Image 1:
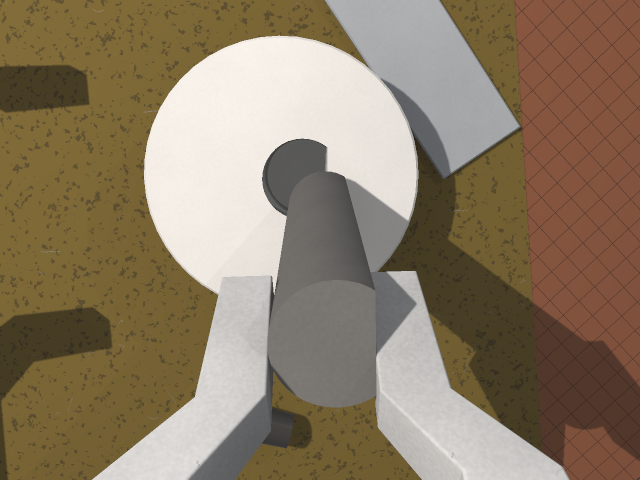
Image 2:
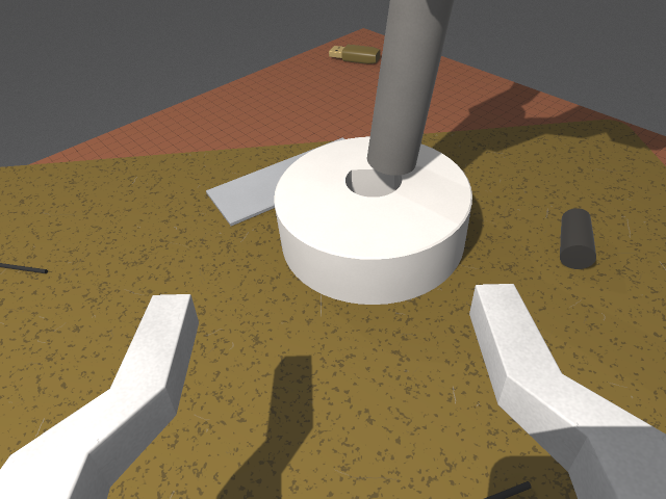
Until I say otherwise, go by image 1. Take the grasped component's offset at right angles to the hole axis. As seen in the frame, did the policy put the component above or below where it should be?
Below
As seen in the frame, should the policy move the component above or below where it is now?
Above
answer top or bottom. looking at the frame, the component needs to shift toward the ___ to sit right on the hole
top
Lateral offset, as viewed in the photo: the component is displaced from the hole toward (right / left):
Right
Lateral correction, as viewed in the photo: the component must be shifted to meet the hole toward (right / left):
Left
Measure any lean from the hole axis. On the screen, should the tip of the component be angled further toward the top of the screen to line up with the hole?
No
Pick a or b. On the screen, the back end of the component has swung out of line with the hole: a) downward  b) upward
a
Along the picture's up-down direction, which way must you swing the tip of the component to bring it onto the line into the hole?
Downward
